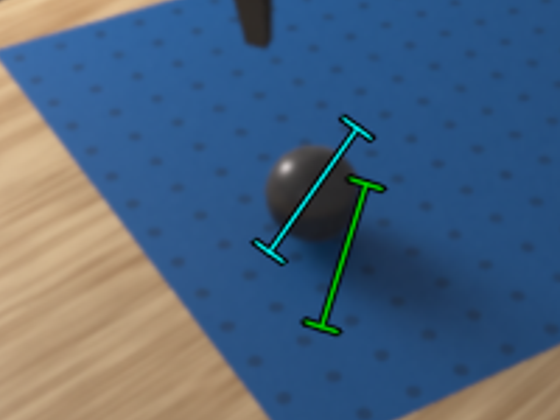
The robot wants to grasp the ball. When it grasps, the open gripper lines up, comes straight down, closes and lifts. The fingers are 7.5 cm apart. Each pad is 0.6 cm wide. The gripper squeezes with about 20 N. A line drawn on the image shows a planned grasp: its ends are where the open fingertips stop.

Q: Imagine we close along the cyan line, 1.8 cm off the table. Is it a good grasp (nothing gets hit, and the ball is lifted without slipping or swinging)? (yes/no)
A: yes
